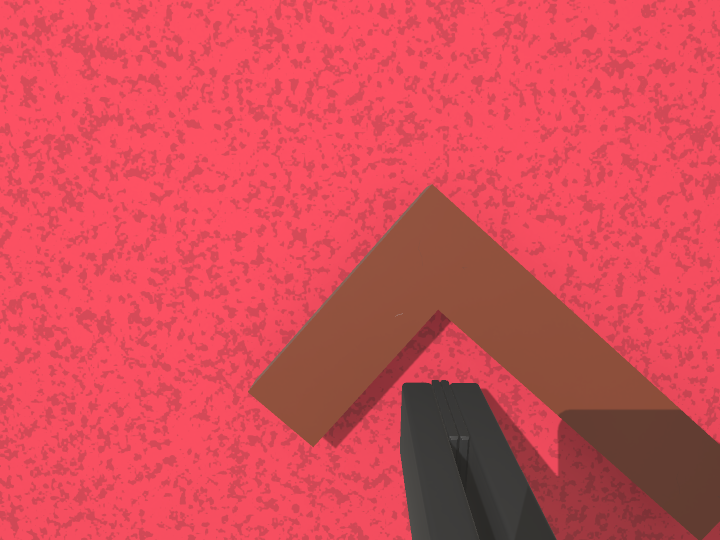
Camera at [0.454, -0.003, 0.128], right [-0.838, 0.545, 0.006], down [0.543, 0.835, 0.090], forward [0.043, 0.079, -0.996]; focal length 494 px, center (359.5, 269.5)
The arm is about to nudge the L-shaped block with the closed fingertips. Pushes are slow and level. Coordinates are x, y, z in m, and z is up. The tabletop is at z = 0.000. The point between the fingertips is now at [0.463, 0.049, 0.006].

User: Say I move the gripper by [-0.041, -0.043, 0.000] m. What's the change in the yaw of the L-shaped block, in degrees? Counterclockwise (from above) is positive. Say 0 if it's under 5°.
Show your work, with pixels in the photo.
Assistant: The push goes from [437, 415] to [486, 184].
In the photo, it goes mostly up.
The center of mass is at [498, 358].
The push's line passes left of the center of mass.
Pushing up, left of the center of mass, turns it clockwise.
Answer: -36
